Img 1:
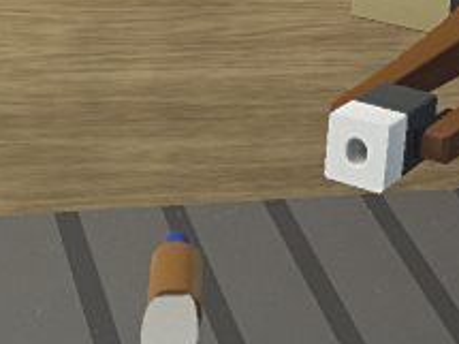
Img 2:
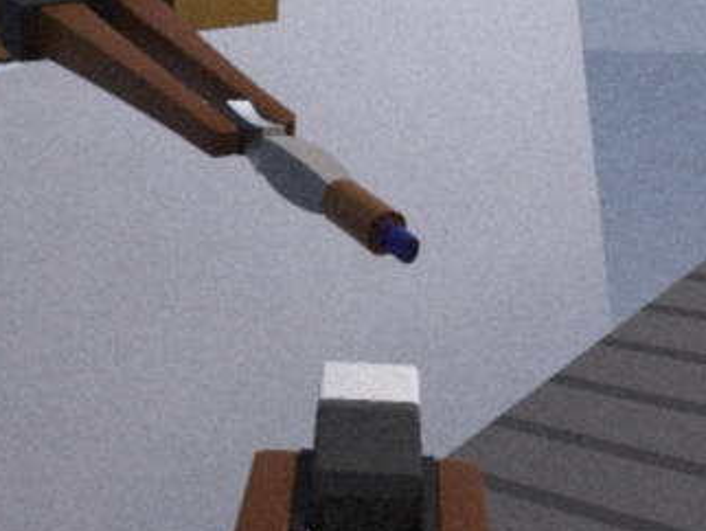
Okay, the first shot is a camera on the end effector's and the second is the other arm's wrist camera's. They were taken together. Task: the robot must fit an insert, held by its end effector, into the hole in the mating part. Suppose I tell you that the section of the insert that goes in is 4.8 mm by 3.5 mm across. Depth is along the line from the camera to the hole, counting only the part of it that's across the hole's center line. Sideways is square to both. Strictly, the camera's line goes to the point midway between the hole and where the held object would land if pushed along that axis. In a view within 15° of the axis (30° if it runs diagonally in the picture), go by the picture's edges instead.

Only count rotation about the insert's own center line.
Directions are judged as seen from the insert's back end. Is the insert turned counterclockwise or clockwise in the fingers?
counterclockwise
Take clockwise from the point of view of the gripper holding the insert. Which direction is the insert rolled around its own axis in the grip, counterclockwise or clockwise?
counterclockwise
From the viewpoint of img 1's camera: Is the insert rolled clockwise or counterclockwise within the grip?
counterclockwise
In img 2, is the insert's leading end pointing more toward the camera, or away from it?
toward
